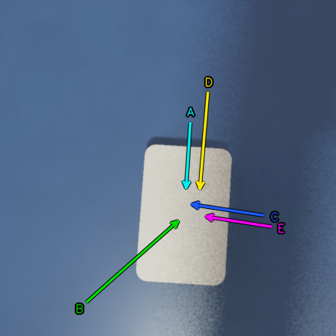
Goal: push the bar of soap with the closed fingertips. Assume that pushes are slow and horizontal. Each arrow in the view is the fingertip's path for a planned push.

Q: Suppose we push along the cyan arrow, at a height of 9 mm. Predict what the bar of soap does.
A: It slides along with almost no turn.
